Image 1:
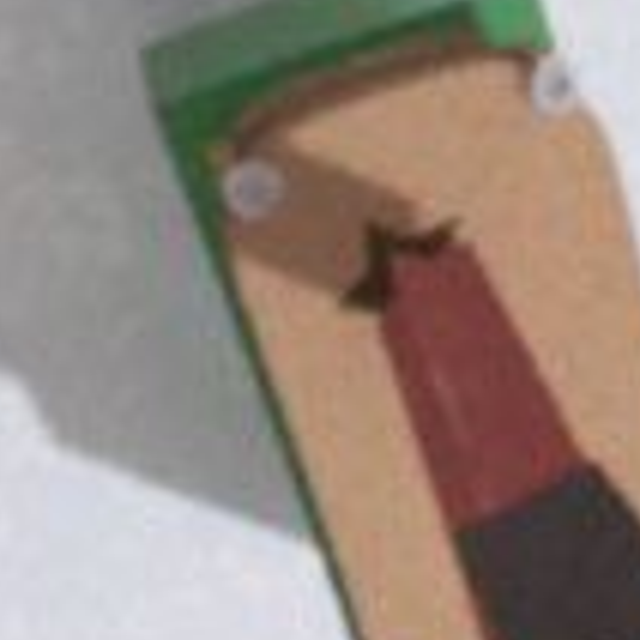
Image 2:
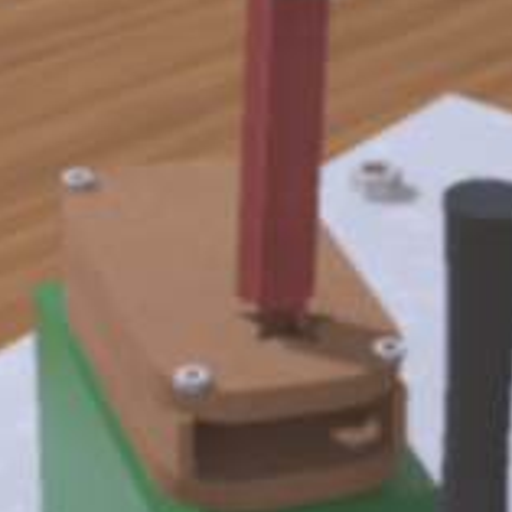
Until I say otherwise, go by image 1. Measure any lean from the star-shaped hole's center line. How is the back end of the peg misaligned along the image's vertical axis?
Tilted down
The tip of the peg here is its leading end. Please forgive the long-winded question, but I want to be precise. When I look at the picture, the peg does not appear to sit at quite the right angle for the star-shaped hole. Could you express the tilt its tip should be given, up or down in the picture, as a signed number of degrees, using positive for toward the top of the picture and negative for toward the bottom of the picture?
-6°
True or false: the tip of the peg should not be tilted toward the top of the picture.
True
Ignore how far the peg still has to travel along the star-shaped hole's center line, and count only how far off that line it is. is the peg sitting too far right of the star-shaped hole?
yes
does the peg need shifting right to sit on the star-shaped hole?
no
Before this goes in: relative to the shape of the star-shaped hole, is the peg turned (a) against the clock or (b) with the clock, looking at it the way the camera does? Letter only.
a
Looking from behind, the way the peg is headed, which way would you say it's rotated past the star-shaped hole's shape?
Counterclockwise.
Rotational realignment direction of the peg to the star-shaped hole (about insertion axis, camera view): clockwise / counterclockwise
clockwise
